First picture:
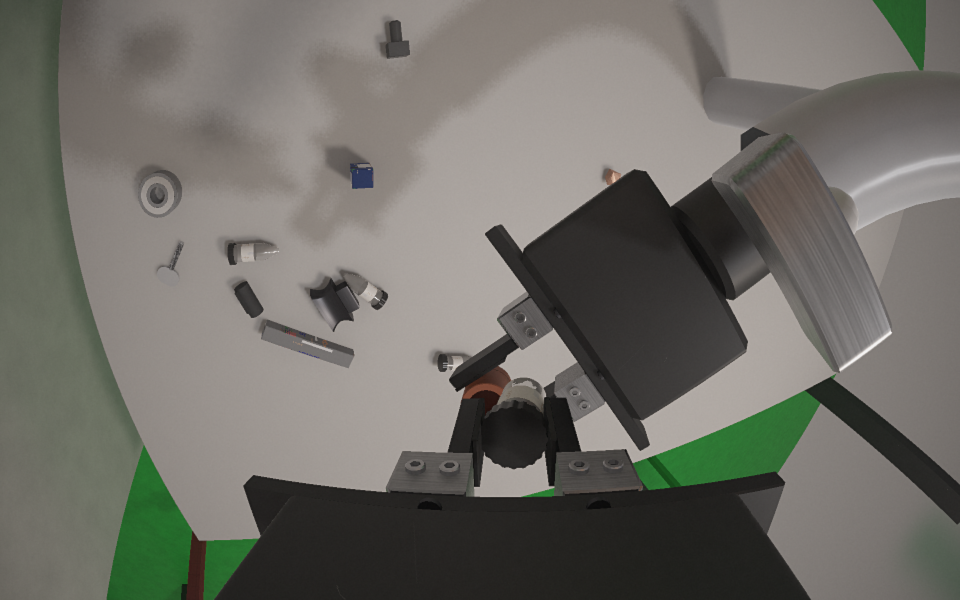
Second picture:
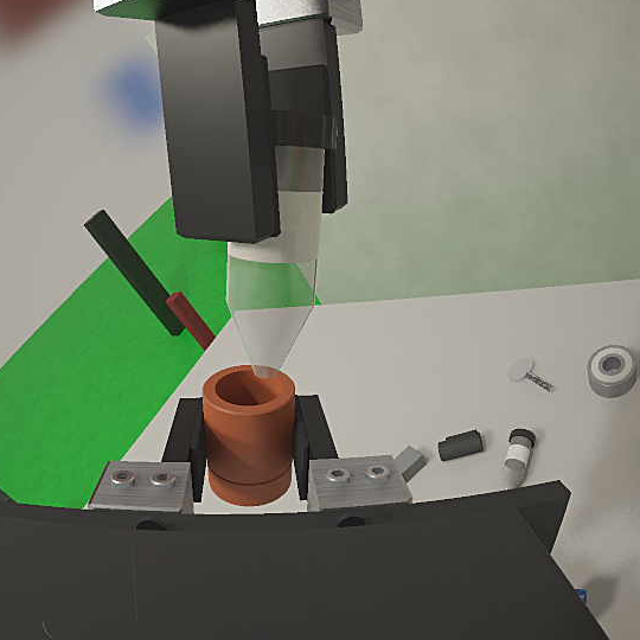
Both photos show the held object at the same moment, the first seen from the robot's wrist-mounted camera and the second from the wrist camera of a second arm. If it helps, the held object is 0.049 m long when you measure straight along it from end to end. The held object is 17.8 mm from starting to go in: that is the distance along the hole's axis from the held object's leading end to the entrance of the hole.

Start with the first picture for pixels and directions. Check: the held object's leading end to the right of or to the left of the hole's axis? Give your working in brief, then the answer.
Tip at (527, 385), hole at (486, 407)
Gap along the axis ≈ 17.8 mm
Pushed straight in, it lands at (525, 372)
Its miss has a component of 38.8 px to the right
Scale that way ≈ 2.25 px/mm
Offset = 38.8 / 2.25 = 17.2 mm
Final answer: Right
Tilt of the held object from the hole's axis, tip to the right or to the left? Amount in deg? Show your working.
Tip at (527, 385)
30 mm back along its center line: (519, 414)
If it were straight, that would be at (531, 414)
The difference has a component of 11.7 px to the left
At about 3.01 px/mm, that's 11.7 / 3.01 = 3.9 mm
Its tail end leans asin(3.9 / 30) = 7° that way, so its tip points to the right
Final answer: Right, 7°
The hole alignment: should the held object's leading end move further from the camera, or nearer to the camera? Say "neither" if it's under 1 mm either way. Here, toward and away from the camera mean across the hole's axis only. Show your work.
The first picture: tip at (527, 385), hole at (486, 407)
The second picture: tip at (265, 374), hole at (248, 387)
Let g be the gap along the axis, d the offset away from the first picture's camera, and s the offset to the right in the first picture
s ≈ 17.2 mm
In the first picture it looks -10.9 mm out along the axis: 0.37 g + 0.92 d - 0.11 s = -10.9
In the second picture it looks 2.4 mm out along the axis: 0.85 g + 0.32 d - 0.43 s = 2.4
Solving: g = 17.9 mm, d = -17.0 mm
Final answer: Further
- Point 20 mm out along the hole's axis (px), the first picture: (483, 426)
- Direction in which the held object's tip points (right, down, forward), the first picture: [0.19, -0.14, 0.97]
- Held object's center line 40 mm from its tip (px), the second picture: (277, 164)
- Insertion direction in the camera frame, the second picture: [0.05, 0.93, 0.36]
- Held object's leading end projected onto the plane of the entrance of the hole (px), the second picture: (265, 445)
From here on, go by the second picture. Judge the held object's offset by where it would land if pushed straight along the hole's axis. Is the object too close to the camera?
Yes.
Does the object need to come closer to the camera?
No.
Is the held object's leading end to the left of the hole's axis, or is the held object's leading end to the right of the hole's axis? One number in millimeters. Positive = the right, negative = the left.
3.8
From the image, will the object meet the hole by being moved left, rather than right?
Yes
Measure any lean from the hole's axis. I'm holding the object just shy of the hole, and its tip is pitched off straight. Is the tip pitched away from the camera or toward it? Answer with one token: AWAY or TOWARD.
TOWARD
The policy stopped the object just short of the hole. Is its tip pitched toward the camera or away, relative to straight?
Its tip is pitched toward the camera.
